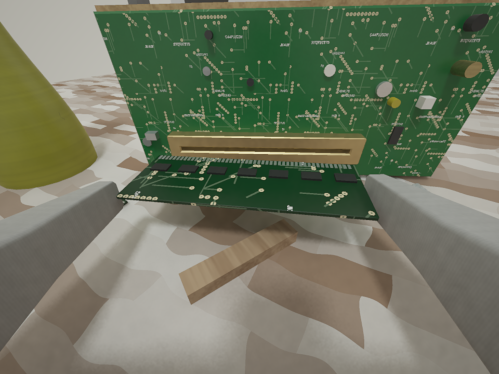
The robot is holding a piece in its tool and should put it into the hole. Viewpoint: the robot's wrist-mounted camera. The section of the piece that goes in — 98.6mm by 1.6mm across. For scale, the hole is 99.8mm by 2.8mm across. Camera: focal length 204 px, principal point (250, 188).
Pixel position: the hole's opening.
(263, 150)

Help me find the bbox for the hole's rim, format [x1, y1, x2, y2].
[182, 147, 348, 154]

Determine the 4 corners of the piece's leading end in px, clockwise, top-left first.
(163, 155), (348, 164), (347, 167), (164, 157)

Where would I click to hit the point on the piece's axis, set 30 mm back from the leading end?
(238, 199)

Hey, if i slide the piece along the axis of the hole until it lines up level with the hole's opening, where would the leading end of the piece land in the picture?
(252, 144)

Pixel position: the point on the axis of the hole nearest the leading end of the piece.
(263, 168)

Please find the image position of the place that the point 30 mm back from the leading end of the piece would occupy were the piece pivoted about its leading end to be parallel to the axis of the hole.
(245, 199)

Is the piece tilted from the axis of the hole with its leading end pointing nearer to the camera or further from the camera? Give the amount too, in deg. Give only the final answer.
0°

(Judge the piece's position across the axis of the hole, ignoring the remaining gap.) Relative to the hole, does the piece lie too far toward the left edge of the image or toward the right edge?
It lies too far toward the left edge.

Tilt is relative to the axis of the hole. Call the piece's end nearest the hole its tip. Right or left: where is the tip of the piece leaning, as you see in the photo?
right

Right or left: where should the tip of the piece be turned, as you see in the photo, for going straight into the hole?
left

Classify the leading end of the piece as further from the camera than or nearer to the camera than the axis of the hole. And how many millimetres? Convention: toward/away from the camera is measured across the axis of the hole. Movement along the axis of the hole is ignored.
Nearer, 3.7 mm

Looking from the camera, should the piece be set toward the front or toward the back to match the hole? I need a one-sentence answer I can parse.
It should be set toward the back.

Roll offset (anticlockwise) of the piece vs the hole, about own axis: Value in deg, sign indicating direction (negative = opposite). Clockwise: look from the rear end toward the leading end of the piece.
1
